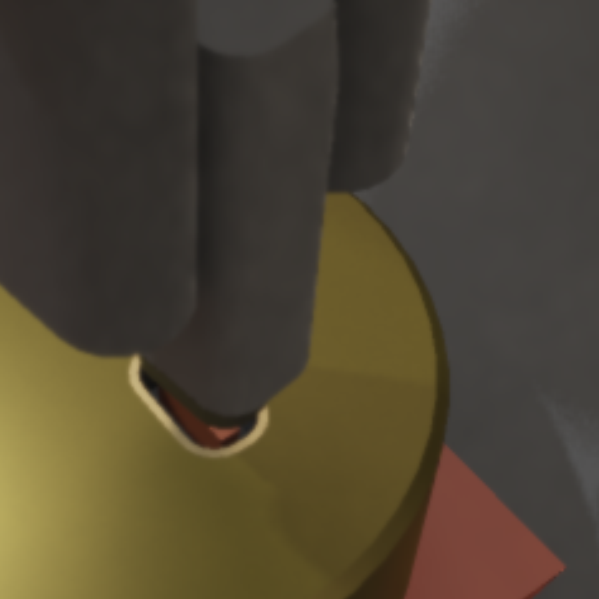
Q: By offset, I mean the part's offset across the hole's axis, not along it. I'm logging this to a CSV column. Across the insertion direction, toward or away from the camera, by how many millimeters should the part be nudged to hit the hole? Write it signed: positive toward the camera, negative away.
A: -3.8
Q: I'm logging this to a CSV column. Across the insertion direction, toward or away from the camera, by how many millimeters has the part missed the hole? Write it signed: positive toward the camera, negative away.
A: 3.8
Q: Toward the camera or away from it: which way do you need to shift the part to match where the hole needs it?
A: Away
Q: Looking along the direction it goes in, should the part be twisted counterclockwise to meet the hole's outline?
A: No.
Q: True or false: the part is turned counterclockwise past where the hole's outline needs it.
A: True
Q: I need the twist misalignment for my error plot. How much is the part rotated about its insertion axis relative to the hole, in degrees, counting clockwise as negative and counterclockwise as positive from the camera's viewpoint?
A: 7°
